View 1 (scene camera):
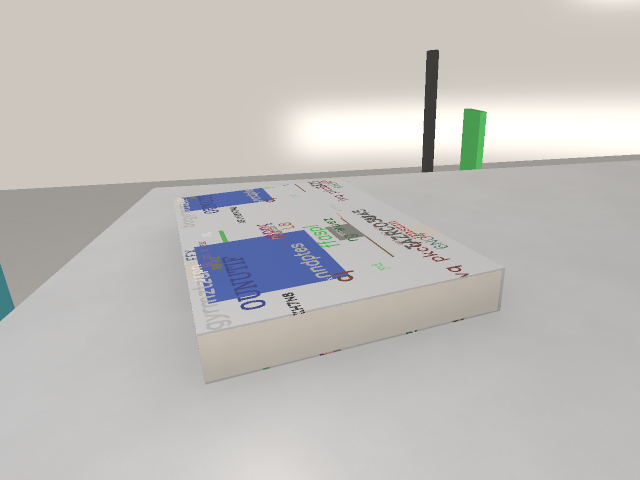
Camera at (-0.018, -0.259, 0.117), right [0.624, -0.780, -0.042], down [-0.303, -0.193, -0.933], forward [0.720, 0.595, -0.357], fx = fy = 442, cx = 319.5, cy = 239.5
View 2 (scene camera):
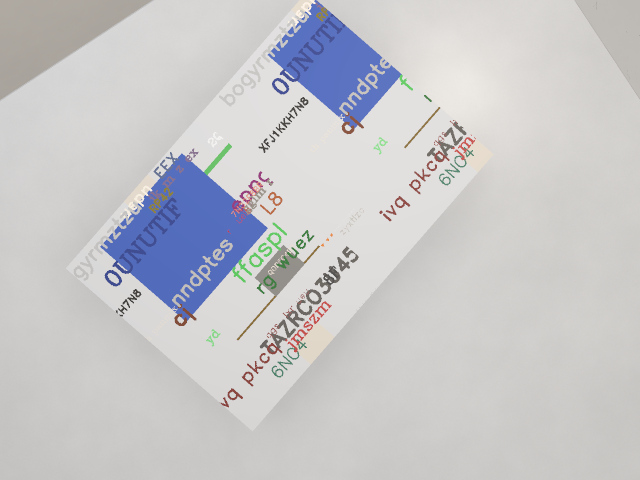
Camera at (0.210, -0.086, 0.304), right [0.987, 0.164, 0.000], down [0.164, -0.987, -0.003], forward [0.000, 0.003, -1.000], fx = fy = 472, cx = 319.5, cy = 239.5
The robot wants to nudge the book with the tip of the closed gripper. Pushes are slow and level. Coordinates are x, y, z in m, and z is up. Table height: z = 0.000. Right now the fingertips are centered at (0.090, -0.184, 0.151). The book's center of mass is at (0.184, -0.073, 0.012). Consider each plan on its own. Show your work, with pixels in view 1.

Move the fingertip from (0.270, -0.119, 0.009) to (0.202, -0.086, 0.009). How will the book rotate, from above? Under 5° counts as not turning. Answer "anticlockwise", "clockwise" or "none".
Center of mass: (297, 241)
Path: (420, 222) to (329, 241)
Looking along the push, its line passes 0.004 m left of the center of mass.
That leaves almost no lever to turn it.
Answer: none

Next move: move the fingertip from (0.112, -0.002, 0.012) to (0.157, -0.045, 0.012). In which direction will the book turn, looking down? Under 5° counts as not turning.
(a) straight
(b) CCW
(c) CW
Center of mass: (297, 241)
Path: (142, 254) to (239, 246)
Looking along the push, its line passes 0.001 m left of the center of mass.
That leaves almost no lever to turn it.
Answer: a

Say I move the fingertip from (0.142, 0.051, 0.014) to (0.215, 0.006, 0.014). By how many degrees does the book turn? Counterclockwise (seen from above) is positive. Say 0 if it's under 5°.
Center of mass: (297, 241)
Path: (138, 224) to (251, 208)
Looking along the push, its line passes 0.083 m left of the center of mass.
Pushing on the left turns it clockwise.
Answer: -24

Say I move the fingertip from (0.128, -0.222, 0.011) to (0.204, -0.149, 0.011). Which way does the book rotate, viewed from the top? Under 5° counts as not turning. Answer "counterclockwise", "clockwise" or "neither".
Center of mass: (297, 241)
Path: (499, 367) to (417, 256)
Looking along the push, its line passes 0.070 m right of the center of mass.
Pushing on the right turns it counterclockwise.
Answer: counterclockwise

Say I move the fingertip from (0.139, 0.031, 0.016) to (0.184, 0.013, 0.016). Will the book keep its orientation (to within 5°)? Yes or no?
Center of mass: (297, 241)
Path: (149, 227) to (214, 215)
Looking along the push, its line passes 0.080 m left of the center of mass.
Pushing on the left turns it clockwise.
Answer: No

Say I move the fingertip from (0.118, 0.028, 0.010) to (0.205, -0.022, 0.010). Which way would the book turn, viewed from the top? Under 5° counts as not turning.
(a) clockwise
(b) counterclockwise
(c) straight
Center of mass: (297, 241)
Path: (126, 244) to (266, 222)
Looking along the push, its line passes 0.054 m left of the center of mass.
Pushing on the left turns it clockwise.
Answer: a
